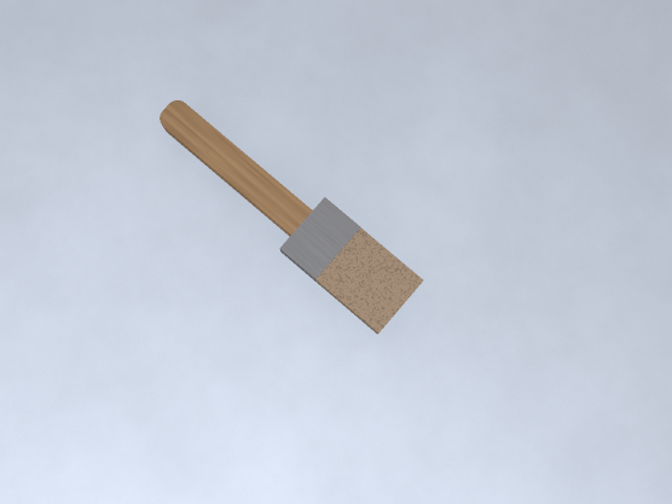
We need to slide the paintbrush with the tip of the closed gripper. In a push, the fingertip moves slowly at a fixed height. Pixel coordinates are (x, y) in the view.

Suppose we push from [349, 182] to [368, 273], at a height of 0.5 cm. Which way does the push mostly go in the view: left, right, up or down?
down

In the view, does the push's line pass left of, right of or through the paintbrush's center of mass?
Right of it

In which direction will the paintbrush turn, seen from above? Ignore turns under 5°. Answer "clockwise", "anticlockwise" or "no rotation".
clockwise
